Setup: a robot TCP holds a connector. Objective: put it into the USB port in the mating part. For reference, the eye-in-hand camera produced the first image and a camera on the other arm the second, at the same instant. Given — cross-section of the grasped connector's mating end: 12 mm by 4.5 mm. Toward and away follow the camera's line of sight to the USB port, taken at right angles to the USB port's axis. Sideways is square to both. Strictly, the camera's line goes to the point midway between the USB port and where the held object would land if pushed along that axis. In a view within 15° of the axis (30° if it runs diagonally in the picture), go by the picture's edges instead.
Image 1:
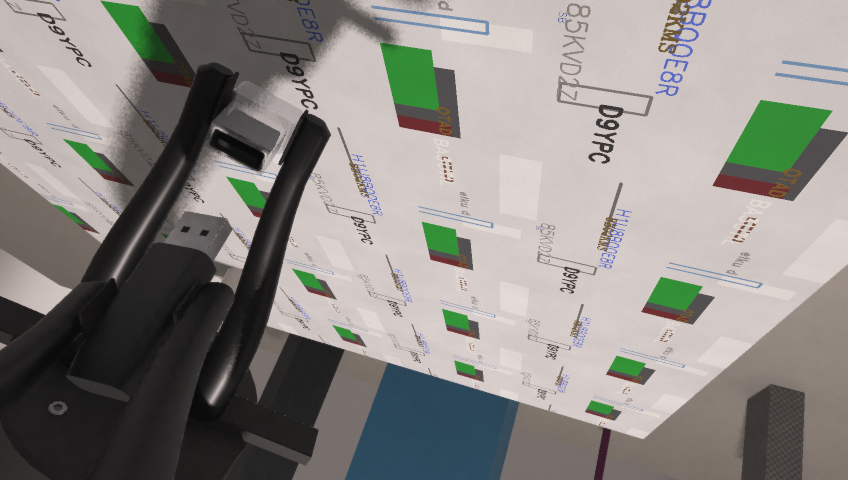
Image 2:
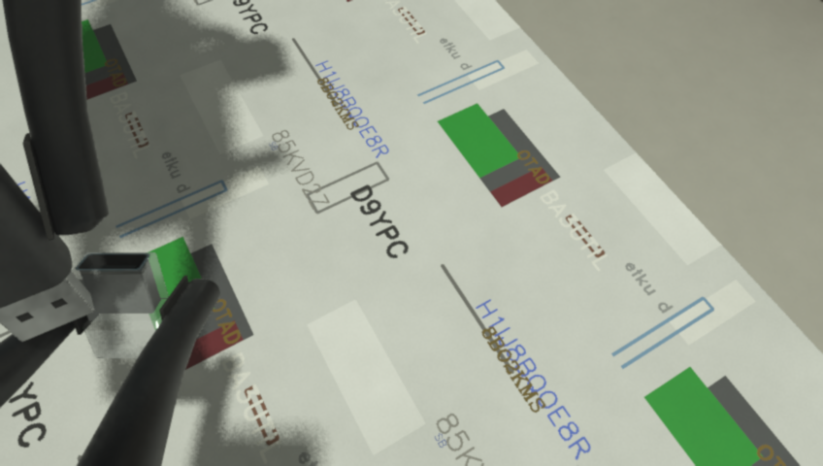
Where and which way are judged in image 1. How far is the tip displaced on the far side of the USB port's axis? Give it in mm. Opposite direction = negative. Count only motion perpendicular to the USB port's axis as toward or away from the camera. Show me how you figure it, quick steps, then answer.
Image 1: tip at [209, 219], USB port at [237, 149]
Image 2: tip at [57, 317], USB port at [113, 261]
Let g be the gap along the axis, d the offset away from image 1's camera, and s the offset to the right in image 1
s ≈ 4.9 mm
In image 1 it looks 18.4 mm out along the axis: 0.58 g + 0.82 d - 0.02 s = 18.4
In image 2 it looks -6.5 mm out along the axis: 0.86 g - 0.36 d - 0.36 s = -6.5
Solving: g = 3.0 mm, d = 20.4 mm
So: 20.4
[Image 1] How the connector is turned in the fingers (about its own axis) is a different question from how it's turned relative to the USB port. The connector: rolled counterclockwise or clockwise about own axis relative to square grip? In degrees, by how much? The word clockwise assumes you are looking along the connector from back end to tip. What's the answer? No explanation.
3 deg counterclockwise
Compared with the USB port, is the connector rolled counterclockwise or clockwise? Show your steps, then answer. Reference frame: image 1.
Across its tip, its midline runs from [188, 216] to [230, 223]
Matched to the USB port, that would run from [186, 208] to [231, 230]
So it's rolled about 30° counterclockwise
So: Counterclockwise
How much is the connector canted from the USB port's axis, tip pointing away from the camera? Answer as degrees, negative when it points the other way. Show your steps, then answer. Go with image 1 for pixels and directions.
If it were straight, the connector would be seen about 42° from end-on
It's seen about 61° from end-on
Its back end leans 61 - 42 = 19° farther from the camera, so its tip points closer to the camera
So: -19
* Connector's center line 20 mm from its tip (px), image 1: [167, 283]
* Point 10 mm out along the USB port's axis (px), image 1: [220, 169]
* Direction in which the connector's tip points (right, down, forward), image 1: [0.26, -0.76, 0.59]
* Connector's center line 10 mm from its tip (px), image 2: [26, 285]
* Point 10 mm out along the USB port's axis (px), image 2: [99, 220]
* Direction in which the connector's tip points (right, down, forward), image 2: [0.01, 0.62, 0.78]
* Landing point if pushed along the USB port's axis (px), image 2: [63, 330]
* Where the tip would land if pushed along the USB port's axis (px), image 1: [214, 213]
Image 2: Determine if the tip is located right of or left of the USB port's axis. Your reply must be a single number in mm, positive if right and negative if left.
-12.0
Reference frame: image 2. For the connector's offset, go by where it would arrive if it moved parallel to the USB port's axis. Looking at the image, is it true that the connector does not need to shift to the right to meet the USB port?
No
